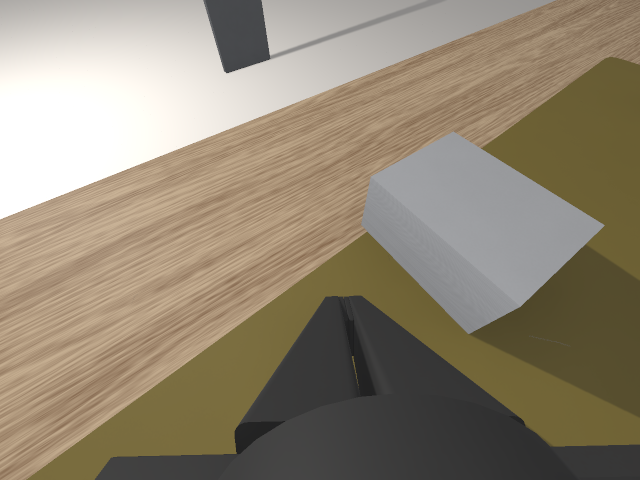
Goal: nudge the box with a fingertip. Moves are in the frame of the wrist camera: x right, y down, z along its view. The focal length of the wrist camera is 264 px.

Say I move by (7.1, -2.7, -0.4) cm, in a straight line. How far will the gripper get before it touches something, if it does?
About 4.0 cm

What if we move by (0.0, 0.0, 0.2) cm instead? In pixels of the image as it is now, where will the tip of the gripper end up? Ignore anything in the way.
(343, 311)

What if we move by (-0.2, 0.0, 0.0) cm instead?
(339, 312)

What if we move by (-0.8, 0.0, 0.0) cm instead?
(326, 312)

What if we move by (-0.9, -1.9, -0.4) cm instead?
(322, 271)
